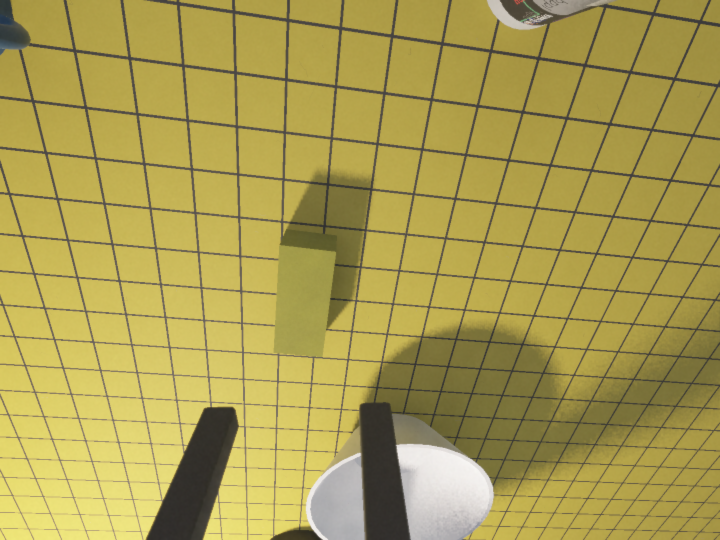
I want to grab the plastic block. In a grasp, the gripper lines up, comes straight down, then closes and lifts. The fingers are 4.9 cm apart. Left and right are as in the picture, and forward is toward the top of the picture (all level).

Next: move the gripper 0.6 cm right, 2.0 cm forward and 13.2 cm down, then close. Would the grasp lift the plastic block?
No.

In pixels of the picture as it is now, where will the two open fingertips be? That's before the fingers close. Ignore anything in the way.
[292, 245] and [360, 245]

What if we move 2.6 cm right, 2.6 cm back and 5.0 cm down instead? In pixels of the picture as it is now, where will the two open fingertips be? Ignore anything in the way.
[314, 375] and [400, 373]

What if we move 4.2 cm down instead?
[260, 349] and [355, 347]

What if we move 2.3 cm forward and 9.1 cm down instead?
[272, 267] and [353, 266]

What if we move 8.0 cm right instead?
[433, 408] and [549, 405]
